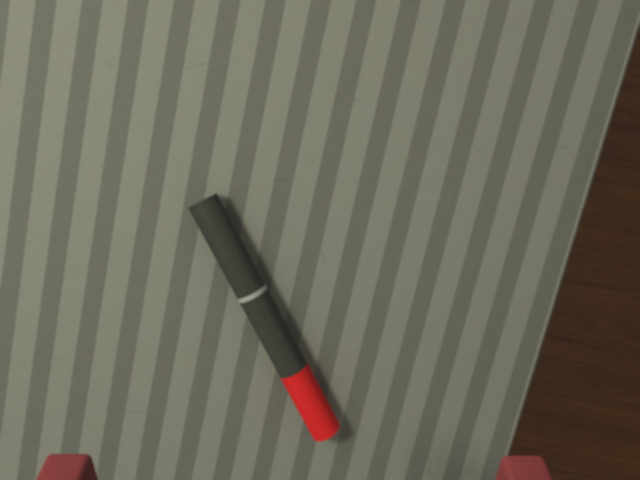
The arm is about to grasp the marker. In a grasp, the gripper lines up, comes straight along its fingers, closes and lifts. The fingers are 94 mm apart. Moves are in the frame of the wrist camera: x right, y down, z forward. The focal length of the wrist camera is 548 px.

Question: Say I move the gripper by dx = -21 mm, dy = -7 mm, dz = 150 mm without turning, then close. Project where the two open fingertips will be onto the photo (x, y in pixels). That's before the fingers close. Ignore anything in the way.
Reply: (176, 331) and (361, 333)

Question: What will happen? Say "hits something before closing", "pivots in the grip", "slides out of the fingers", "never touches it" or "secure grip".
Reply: slides out of the fingers

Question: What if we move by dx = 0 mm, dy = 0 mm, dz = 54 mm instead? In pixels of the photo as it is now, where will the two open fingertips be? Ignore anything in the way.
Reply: (162, 400) and (444, 402)

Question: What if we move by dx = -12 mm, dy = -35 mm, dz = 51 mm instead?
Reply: (122, 294) and (409, 298)
